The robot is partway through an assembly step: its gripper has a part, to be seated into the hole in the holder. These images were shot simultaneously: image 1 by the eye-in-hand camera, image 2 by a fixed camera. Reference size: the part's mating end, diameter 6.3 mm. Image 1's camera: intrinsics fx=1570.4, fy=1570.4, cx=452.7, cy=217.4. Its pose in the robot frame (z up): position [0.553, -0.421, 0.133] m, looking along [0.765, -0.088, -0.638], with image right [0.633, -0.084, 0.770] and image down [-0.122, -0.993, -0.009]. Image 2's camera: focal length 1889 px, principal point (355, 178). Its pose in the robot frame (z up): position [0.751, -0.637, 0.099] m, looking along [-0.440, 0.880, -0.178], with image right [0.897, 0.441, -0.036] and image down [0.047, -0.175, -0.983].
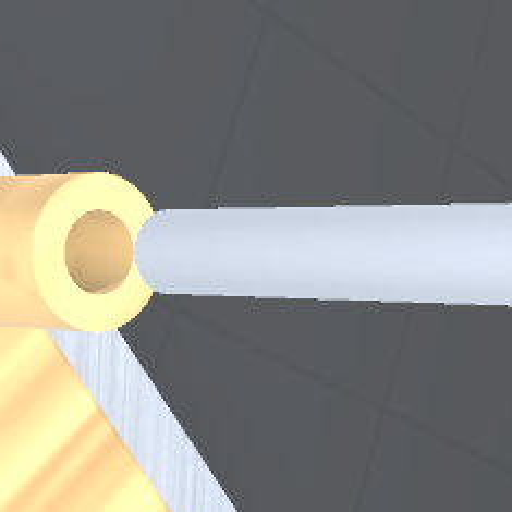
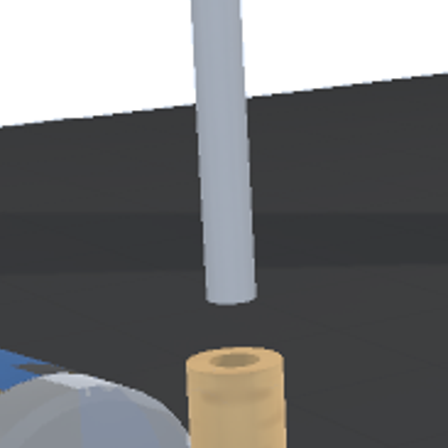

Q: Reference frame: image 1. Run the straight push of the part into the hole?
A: Yes. It's lined up and straight, so push it straight in.
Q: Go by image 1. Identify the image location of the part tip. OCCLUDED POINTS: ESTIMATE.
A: (167, 251)
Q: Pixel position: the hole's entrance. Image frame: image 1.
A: (99, 252)
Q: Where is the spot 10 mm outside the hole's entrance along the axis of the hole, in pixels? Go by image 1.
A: (183, 252)
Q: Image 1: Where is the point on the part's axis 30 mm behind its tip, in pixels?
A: (477, 254)
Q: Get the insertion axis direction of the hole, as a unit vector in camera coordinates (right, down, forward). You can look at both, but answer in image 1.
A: [-0.77, 0.01, 0.64]
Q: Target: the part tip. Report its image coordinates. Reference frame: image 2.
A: (231, 297)
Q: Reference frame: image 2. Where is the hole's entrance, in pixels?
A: (234, 360)
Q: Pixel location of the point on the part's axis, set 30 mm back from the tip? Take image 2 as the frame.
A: (219, 66)
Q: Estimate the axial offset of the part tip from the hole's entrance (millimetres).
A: 8.3 mm
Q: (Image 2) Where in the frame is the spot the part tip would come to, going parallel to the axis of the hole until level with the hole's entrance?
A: (234, 360)
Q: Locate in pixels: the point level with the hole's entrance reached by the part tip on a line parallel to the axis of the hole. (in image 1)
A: (98, 251)
